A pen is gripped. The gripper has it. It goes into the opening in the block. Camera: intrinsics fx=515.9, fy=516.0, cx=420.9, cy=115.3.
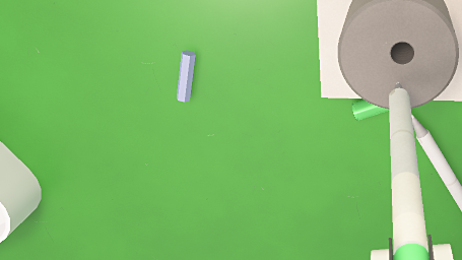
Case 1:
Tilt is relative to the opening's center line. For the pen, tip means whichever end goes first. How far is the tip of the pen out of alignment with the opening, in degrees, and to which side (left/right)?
2 degrees, left

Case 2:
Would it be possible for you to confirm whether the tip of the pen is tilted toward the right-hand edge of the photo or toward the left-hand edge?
It is tilted toward the left-hand edge.

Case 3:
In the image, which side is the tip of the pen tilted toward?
Left

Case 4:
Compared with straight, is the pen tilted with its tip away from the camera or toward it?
It's tilted with its tip away from the camera.

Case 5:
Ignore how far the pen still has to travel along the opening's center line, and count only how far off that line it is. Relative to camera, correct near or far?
Near

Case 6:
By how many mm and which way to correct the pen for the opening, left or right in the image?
2 mm right

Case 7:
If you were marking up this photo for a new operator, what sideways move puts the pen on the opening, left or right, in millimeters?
Right, 2 mm
